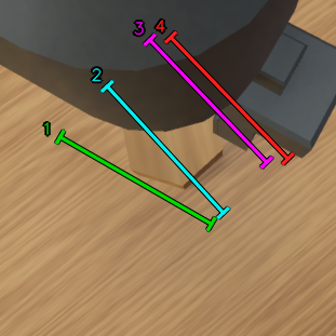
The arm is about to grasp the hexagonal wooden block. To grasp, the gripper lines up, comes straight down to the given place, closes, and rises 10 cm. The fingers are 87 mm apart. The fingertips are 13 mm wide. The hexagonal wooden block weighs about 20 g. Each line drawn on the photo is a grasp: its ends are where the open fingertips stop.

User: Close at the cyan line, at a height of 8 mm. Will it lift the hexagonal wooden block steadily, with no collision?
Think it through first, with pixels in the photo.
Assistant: Open fingertips: (107, 86) and (223, 212)
Way in: clear.
The fingers overlap it by 11 mm from their tips.
Width at the pads: 43 mm
Once gripped, the pads press on it head-on.
Weight: about 20 g
Center of mass: (173, 137), 7 mm horizontally from the middle of where it's gripped
The pads can hold that.
Answer: Yes
